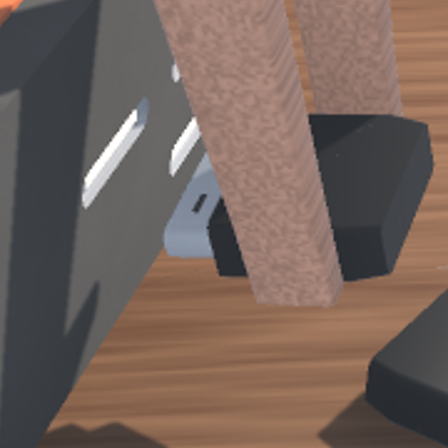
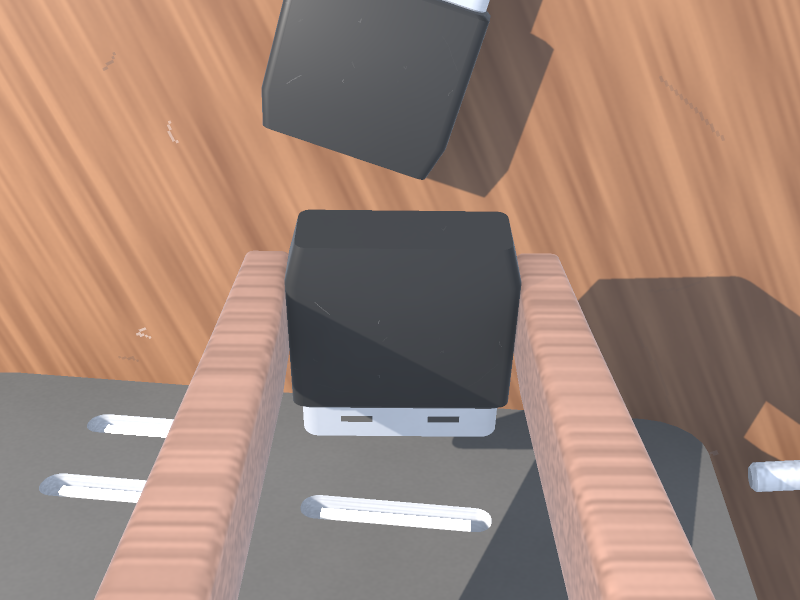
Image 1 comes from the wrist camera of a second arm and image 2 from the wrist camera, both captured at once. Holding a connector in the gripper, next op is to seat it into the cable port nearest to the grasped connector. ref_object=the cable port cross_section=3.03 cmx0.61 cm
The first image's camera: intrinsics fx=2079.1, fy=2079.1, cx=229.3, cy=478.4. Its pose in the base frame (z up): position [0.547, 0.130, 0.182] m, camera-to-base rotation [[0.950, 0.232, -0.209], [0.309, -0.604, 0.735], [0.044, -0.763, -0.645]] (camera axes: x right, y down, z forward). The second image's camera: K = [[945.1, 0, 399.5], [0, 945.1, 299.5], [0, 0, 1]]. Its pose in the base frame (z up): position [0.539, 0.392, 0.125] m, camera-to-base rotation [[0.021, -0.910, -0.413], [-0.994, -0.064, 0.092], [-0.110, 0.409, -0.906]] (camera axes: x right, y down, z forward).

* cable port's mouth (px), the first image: [116, 150]
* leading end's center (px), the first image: [194, 192]
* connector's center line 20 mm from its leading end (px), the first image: [310, 195]
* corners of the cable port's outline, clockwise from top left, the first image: [148, 91], [147, 123], [82, 214], [82, 181]
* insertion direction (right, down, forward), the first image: [-0.95, -0.23, 0.21]
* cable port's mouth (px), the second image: [395, 513]
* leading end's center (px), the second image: [399, 424]
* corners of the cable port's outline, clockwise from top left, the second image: [305, 493], [491, 509], [490, 533], [297, 516]
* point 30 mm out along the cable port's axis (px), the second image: [399, 343]
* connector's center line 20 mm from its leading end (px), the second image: [401, 324]
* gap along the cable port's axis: 13 mm
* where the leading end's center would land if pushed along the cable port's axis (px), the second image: [397, 495]
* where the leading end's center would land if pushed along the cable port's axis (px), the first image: [116, 175]

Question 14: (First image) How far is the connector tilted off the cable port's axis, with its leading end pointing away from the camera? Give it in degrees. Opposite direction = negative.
+8

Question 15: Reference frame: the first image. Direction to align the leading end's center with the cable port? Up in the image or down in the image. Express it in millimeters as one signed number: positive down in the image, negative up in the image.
-4

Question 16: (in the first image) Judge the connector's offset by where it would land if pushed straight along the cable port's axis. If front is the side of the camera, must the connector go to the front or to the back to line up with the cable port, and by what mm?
To the front, 3 mm.

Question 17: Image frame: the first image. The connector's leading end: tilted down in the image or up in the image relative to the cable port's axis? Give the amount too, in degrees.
10° down

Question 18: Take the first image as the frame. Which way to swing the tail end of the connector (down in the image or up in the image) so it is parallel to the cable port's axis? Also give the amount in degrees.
10° down

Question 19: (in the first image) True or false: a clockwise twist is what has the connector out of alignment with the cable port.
False

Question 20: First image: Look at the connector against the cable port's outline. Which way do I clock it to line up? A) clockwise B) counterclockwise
A
